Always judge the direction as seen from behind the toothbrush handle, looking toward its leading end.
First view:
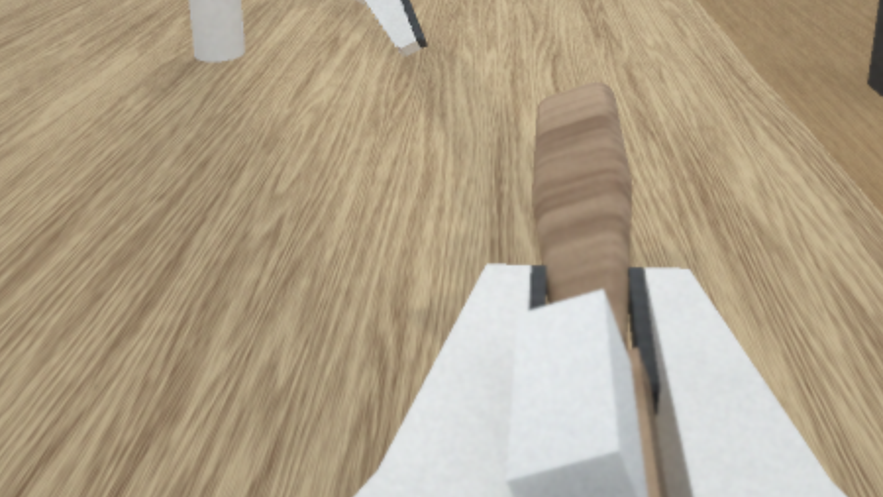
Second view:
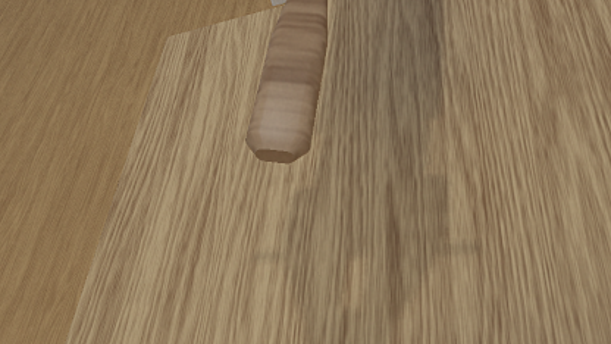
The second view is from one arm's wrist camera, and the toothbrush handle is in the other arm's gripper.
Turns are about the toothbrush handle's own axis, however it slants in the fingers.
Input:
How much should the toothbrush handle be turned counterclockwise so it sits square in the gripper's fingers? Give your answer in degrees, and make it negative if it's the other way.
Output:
-20
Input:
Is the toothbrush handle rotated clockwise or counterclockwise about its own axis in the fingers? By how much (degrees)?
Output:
Counterclockwise, 20 degrees
